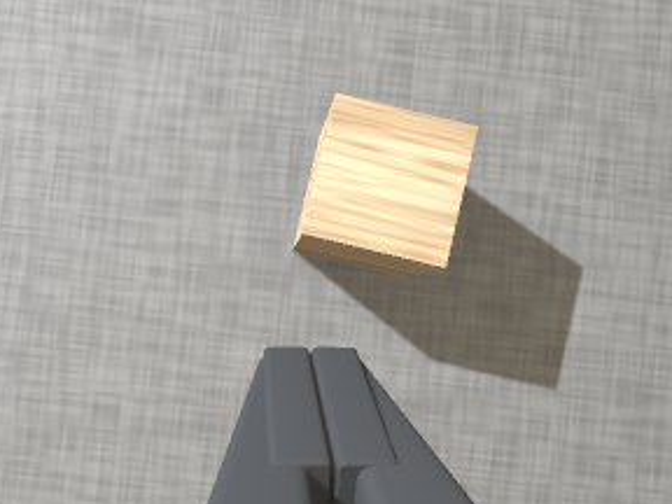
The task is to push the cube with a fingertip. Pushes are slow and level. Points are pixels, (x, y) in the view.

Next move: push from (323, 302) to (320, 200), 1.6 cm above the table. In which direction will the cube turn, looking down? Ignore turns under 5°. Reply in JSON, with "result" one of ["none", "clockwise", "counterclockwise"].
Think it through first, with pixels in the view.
In the view, it goes mostly up.
The center of mass is at (375, 194).
The push's line passes left of the center of mass.
Pushing up, left of the center of mass, turns it clockwise.
Answer: {"result": "clockwise"}
